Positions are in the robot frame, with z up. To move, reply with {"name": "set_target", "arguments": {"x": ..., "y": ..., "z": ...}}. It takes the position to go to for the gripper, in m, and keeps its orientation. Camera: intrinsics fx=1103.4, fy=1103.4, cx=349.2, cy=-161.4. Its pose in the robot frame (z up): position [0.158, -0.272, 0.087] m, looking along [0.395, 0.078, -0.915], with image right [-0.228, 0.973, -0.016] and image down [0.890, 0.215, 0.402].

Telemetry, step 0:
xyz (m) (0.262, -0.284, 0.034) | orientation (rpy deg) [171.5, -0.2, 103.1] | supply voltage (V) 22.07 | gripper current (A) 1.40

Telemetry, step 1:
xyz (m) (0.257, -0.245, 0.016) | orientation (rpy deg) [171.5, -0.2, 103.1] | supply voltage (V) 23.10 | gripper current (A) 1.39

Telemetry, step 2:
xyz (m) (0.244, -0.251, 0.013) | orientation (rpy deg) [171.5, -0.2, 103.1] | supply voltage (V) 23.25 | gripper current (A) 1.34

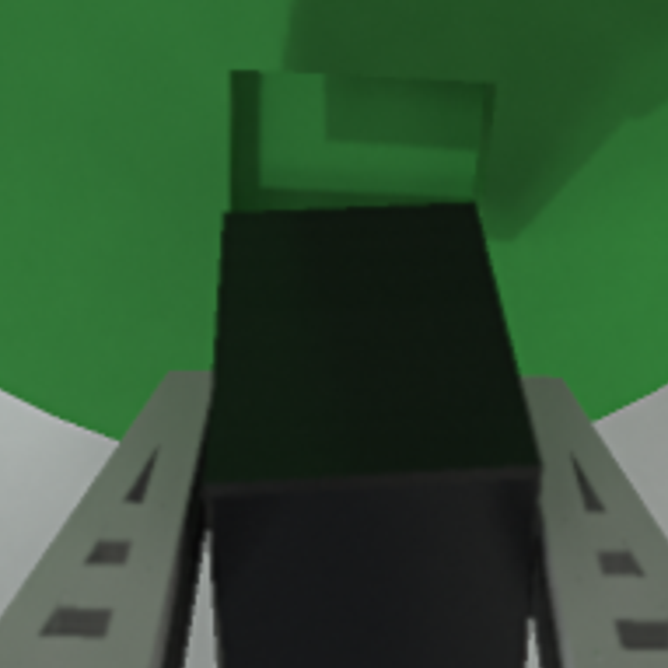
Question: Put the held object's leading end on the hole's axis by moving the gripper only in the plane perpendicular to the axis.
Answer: {"name": "set_target", "arguments": {"x": 0.238, "y": -0.252, "z": 0.013}}
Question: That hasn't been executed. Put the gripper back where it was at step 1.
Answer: {"name": "set_target", "arguments": {"x": 0.257, "y": -0.245, "z": 0.016}}
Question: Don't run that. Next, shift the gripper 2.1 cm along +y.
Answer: {"name": "set_target", "arguments": {"x": 0.244, "y": -0.230, "z": 0.013}}
